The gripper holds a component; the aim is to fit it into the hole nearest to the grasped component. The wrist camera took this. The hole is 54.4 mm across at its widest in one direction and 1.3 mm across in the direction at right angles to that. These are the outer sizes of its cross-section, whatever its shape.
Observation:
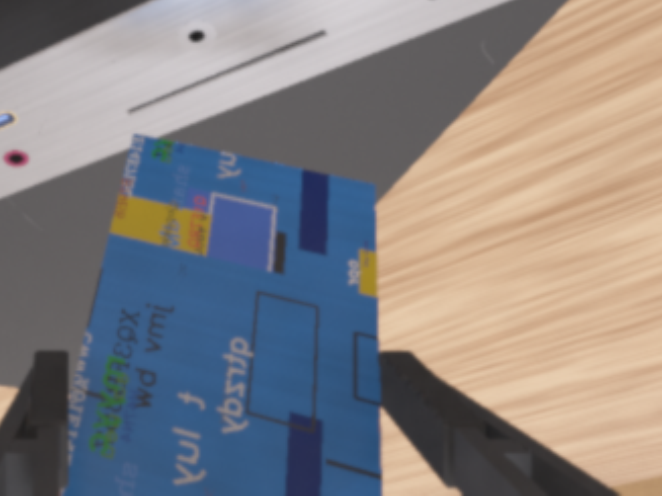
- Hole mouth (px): (221, 74)
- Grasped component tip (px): (250, 158)
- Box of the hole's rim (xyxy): [131, 32, 321, 112]
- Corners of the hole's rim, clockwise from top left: (131, 109), (319, 32), (321, 36), (133, 112)
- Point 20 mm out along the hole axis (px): (236, 133)
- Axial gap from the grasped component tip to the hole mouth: 27 mm
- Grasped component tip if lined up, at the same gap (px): (242, 158)
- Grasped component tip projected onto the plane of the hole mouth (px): (229, 74)
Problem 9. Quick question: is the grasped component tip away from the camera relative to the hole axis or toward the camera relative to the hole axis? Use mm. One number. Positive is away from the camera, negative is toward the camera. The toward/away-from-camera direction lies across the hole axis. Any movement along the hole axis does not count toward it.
1
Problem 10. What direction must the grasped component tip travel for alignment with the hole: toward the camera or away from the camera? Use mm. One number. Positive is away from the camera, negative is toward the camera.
-1
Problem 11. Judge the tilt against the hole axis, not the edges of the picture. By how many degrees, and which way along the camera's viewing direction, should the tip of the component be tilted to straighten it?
5° away from the camera
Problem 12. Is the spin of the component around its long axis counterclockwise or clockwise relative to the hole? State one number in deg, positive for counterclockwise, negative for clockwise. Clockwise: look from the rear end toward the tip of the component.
-31
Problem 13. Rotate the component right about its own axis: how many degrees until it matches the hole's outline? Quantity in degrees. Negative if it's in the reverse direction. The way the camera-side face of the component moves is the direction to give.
-31
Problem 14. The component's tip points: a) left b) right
b
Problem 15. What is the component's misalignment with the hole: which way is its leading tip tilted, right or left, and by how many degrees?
Right, 17 degrees
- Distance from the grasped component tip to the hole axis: 2 mm
